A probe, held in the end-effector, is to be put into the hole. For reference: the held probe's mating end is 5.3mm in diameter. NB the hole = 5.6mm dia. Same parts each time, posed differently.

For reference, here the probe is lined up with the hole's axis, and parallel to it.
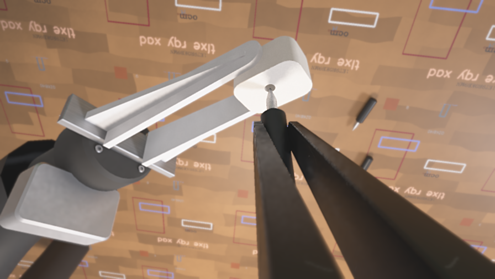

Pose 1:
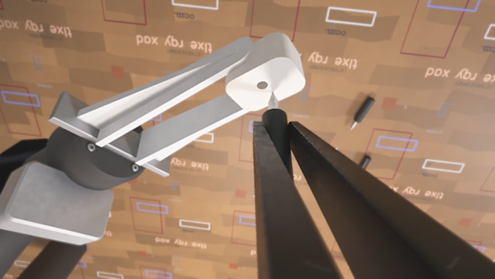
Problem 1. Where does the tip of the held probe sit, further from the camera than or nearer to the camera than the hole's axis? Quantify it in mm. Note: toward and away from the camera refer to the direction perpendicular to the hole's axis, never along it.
Further, 6 mm
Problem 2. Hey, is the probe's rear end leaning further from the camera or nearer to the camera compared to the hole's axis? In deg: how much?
Nearer, 6°
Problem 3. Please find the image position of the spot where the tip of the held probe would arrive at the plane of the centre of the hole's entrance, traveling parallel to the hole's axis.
(272, 92)
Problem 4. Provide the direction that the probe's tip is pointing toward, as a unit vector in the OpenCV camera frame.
[0.01, -0.76, 0.65]

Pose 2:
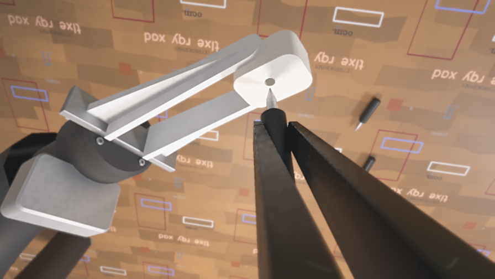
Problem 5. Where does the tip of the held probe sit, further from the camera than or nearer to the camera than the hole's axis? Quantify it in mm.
Further, 2 mm
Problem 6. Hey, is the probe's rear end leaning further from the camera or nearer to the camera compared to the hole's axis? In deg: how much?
0°
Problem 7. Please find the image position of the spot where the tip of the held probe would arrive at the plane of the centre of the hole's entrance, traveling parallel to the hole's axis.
(269, 84)
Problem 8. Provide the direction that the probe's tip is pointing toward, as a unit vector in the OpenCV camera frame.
[-0.04, -0.82, 0.57]

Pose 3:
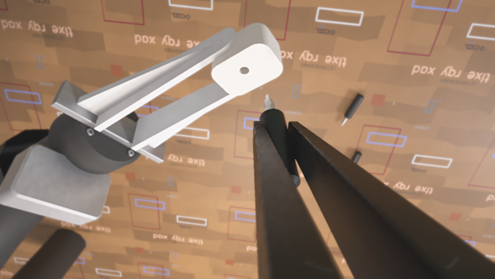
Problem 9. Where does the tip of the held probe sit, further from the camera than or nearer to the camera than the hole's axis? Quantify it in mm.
Further, 1 mm
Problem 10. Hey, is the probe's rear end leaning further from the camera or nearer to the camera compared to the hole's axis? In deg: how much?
Nearer, 9°
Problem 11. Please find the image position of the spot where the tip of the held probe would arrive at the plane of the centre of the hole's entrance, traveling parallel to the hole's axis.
(264, 70)
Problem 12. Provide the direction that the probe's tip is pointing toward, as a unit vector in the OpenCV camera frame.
[-0.07, -0.72, 0.69]

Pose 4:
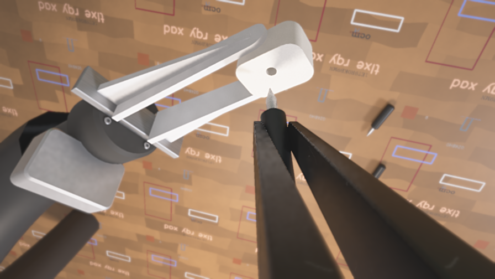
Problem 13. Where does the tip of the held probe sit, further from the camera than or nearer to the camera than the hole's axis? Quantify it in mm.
Further, 3 mm
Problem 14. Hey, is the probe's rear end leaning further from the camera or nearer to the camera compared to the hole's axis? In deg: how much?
Further, 1°
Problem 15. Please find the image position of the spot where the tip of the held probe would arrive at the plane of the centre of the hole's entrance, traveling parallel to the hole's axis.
(270, 76)
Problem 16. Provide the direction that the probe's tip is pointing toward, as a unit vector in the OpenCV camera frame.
[-0.04, -0.82, 0.57]

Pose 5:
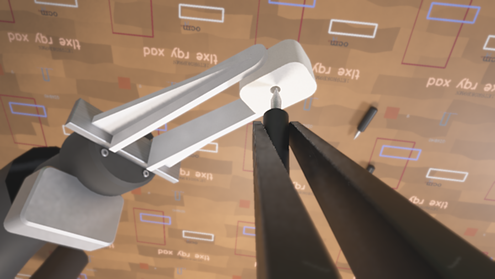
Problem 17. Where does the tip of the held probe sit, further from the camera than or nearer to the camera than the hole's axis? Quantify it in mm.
Nearer, 3 mm
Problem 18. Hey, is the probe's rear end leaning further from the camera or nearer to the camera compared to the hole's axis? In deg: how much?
Further, 2°
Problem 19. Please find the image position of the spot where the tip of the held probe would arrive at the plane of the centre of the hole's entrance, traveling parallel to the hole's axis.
(276, 86)
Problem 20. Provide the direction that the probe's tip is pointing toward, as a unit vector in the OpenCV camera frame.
[0.07, -0.82, 0.56]

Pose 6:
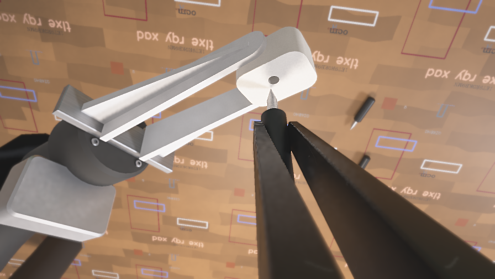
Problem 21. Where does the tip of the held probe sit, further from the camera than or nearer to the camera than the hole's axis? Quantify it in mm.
Further, 5 mm
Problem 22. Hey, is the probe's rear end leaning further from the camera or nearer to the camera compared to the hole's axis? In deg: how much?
Nearer, 2°
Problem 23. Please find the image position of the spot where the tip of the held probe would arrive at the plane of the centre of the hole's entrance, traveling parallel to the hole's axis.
(270, 88)
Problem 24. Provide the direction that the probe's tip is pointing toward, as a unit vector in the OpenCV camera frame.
[-0.02, -0.81, 0.59]

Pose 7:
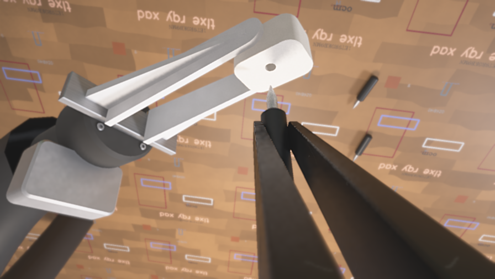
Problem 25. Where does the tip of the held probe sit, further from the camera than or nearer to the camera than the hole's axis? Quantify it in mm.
Further, 3 mm
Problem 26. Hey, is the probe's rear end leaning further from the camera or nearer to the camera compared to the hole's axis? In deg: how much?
0°
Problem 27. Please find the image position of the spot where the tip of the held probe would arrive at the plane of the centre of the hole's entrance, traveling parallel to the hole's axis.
(269, 72)
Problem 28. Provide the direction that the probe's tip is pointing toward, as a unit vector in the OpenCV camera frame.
[-0.03, -0.87, 0.50]
